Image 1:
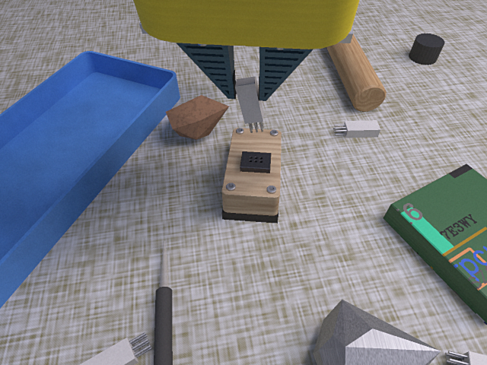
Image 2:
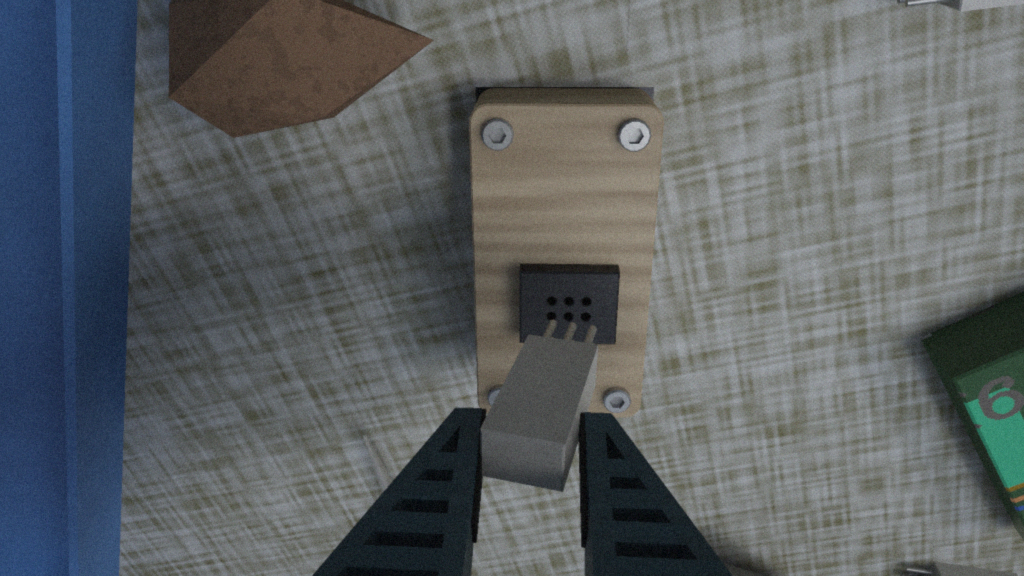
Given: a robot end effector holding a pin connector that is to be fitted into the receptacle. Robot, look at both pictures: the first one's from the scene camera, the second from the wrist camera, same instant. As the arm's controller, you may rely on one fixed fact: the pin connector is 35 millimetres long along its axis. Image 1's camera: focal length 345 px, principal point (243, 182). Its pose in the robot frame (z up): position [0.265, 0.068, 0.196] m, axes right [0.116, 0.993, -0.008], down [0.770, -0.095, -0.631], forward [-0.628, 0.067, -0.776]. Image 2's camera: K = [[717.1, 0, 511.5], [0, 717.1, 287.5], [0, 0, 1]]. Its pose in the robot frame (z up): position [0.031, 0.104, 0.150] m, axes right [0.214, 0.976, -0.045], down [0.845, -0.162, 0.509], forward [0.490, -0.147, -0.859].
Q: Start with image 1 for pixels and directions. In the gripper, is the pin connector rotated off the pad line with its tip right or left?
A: Right

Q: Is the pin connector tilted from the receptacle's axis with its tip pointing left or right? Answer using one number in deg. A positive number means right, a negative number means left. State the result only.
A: 13

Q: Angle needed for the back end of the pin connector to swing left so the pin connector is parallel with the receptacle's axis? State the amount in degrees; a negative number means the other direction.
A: -13

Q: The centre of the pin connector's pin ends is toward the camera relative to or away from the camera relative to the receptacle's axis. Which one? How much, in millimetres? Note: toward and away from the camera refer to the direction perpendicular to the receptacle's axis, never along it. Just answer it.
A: Away, 5.2 mm

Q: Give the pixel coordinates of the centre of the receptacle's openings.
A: (255, 159)

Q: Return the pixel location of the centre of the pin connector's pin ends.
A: (257, 130)

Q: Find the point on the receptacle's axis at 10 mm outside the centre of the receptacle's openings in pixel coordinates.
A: (256, 147)

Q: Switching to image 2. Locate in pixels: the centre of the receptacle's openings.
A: (568, 309)

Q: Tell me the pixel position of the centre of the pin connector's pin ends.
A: (572, 334)

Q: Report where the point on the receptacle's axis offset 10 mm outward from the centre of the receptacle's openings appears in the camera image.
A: (570, 332)

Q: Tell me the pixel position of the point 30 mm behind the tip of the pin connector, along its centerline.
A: (530, 438)

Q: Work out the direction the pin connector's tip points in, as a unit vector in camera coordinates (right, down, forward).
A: [0.27, -0.42, 0.87]

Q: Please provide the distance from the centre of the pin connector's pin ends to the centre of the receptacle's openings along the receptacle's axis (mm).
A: 20.4 mm

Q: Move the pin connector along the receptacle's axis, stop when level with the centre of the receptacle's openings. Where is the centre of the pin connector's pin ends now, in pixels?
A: (569, 286)

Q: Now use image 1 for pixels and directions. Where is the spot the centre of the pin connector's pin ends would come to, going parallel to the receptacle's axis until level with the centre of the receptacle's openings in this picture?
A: (256, 154)
